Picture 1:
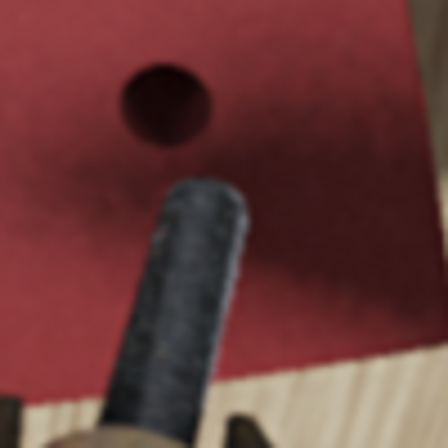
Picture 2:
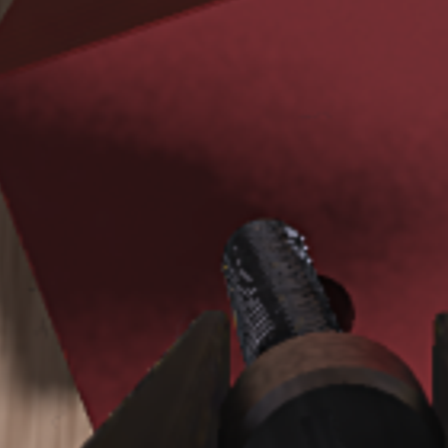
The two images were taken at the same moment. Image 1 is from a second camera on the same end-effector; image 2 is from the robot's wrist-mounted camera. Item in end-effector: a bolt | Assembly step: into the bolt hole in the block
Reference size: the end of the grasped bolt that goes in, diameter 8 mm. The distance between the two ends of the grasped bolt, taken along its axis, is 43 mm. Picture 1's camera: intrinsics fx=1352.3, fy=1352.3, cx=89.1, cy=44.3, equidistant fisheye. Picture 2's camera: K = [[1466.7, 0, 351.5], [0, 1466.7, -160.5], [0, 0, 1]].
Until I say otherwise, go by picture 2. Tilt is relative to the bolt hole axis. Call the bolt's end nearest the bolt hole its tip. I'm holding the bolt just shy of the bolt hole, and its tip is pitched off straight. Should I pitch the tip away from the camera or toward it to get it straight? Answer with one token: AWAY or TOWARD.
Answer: TOWARD
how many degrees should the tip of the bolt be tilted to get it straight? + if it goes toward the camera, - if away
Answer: +4°
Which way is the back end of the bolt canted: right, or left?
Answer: It's canted right.
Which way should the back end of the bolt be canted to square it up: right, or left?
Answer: It should be canted left.
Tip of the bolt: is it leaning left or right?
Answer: Left.
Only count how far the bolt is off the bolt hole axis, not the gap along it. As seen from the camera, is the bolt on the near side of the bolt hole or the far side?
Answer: near
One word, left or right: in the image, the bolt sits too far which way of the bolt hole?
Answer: left
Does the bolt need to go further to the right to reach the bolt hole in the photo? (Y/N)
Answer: Y
